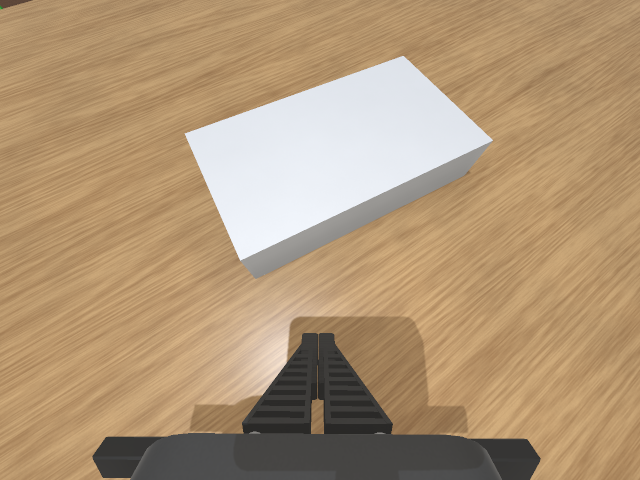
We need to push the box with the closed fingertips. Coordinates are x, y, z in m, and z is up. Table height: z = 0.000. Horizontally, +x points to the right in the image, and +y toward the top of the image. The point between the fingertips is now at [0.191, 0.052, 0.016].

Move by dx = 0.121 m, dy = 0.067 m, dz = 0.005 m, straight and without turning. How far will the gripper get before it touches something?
All the way

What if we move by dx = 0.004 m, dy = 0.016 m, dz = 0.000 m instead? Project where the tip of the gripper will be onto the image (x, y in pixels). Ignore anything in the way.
[326, 305]

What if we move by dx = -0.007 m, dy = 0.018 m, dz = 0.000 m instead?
[304, 302]
